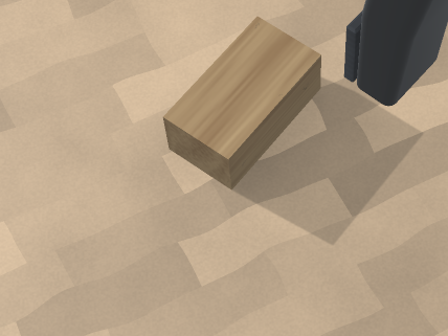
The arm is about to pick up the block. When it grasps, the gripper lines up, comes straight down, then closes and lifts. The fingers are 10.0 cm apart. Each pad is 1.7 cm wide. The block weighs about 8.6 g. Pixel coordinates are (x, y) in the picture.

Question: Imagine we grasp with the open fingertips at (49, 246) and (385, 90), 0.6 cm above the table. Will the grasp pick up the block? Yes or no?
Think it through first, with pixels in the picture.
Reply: Way in: clear.
The fingers overlap it by 1.0 cm from their tips.
They meet a corner or a slope.
That's too steep for friction to hold.
Answer: No
